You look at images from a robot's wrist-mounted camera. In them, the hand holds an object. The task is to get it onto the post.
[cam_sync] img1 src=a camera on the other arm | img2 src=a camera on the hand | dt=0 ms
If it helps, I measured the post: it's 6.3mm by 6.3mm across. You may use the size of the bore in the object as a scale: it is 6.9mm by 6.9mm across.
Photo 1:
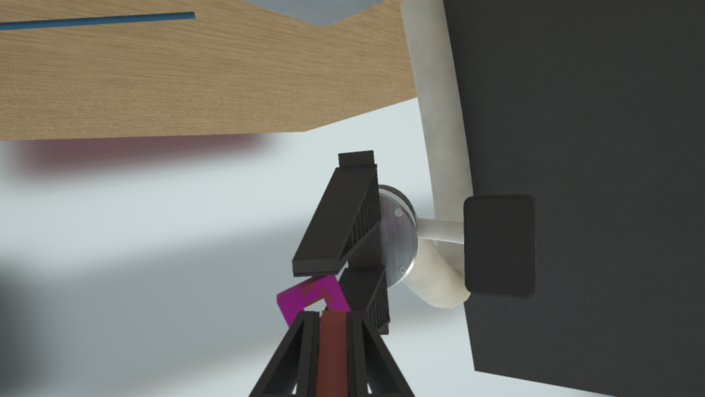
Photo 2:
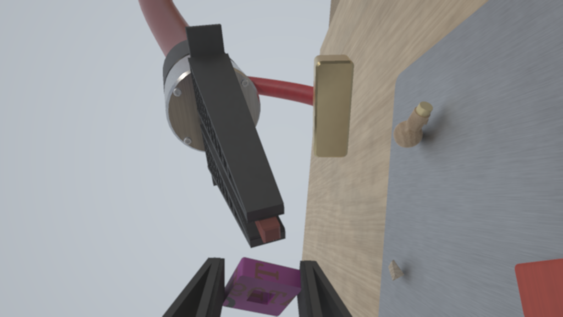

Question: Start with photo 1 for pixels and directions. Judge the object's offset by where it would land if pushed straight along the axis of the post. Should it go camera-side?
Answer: Yes.
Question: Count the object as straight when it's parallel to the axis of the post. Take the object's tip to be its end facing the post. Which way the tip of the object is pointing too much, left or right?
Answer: It points too much to the right.
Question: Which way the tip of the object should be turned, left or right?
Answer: It should be turned to the left.
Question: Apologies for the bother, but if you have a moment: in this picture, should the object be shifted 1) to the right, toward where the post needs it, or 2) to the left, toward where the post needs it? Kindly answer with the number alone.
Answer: 1
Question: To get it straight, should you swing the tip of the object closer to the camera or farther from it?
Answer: farther
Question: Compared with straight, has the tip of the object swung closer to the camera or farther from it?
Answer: closer
